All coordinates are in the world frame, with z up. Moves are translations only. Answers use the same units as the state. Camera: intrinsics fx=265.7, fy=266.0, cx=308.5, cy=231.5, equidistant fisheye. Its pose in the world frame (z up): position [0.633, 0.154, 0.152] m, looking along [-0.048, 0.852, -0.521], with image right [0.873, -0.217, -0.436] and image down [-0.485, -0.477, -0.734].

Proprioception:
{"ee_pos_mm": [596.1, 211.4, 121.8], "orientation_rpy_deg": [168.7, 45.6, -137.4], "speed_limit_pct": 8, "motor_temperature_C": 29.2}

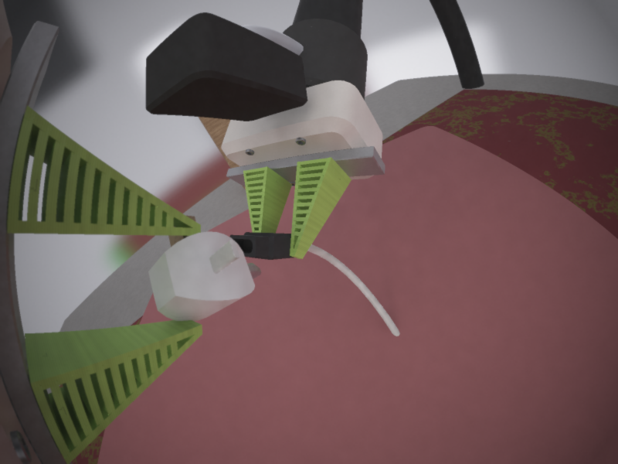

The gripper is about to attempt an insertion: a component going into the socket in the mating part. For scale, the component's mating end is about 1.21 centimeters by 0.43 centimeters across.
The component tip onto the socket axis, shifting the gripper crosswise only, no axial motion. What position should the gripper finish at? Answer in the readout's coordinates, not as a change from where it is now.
[581.1, 231.6, 130.0]
